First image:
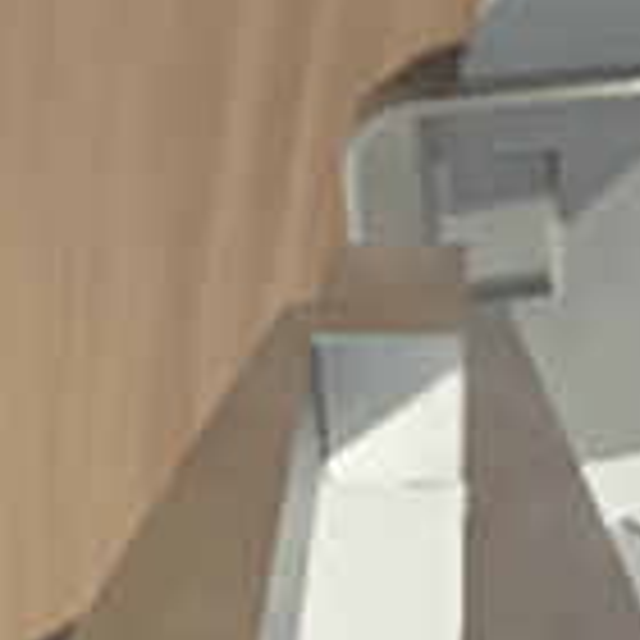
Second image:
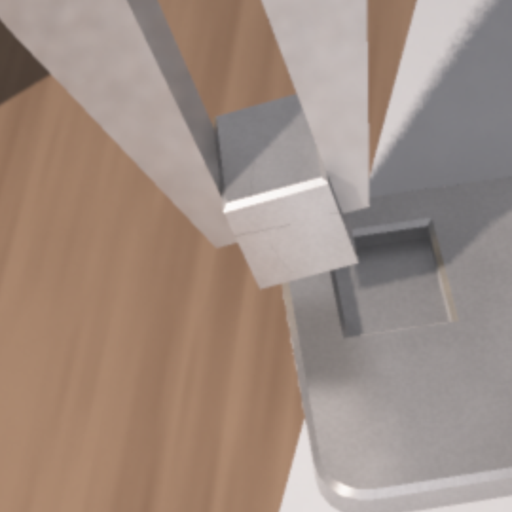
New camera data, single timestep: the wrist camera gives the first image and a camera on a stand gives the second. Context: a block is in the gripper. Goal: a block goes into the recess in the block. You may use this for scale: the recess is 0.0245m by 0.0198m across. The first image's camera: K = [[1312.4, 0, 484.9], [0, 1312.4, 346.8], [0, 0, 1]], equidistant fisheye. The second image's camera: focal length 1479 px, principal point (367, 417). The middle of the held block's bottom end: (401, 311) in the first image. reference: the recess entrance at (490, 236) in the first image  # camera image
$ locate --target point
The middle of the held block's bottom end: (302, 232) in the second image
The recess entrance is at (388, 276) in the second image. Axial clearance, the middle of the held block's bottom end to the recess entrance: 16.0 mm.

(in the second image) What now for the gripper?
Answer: Tilt the block's rear end 11° right, pivoting on its leading end. Move the block 15.5 mm right and 1.8 mm to the far side. Then push it straight in.
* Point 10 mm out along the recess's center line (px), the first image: (505, 272)
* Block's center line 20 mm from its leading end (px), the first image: (393, 402)
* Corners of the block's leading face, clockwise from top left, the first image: (336, 244), (461, 244), (463, 374), (346, 374)
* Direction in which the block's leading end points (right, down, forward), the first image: [0.00, -0.58, 0.82]
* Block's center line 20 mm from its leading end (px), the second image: (271, 156)
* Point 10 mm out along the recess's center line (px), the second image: (387, 241)
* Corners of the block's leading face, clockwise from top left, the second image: (254, 202), (338, 178), (353, 263), (265, 287)
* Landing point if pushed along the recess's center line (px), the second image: (308, 288)
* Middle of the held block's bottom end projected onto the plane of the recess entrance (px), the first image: (385, 250)
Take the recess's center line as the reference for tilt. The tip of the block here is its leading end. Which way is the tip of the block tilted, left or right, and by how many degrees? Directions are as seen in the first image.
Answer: Right, 11 degrees
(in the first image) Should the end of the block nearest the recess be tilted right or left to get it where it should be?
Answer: left
